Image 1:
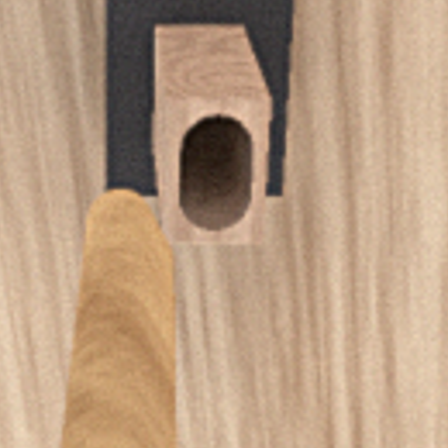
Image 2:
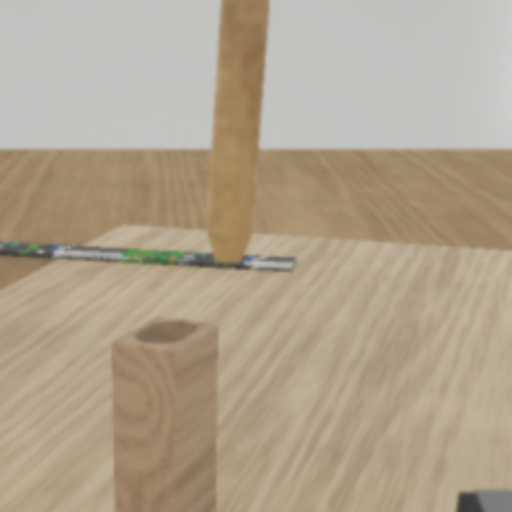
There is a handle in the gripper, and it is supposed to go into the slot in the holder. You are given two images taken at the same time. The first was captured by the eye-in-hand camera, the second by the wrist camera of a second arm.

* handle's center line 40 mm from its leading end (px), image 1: [122, 409]
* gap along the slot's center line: 12.6 mm
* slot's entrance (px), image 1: [216, 173]
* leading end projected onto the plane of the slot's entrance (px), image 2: [225, 336]
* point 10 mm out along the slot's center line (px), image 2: [166, 270]
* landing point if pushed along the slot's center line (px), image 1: [129, 190]
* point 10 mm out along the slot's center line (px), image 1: [222, 201]
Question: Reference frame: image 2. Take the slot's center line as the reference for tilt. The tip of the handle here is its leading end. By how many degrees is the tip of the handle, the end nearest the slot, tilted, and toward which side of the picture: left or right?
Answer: 3° to the left
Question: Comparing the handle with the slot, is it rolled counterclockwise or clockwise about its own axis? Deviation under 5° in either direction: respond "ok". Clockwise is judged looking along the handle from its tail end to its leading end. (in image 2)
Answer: counterclockwise
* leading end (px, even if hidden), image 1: [131, 226]
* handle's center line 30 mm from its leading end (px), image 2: [241, 55]
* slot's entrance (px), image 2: [166, 331]
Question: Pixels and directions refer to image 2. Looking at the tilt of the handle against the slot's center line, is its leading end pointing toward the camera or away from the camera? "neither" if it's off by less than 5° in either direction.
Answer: neither
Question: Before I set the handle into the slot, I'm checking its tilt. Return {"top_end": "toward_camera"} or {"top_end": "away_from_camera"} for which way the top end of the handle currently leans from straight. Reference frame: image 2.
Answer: {"top_end": "away_from_camera"}
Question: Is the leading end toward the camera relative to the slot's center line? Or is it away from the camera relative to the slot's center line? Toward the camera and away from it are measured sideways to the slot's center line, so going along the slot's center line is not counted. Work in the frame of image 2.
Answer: toward
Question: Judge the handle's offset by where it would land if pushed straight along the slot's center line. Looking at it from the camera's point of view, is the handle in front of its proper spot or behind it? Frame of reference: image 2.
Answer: front
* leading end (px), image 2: [227, 258]
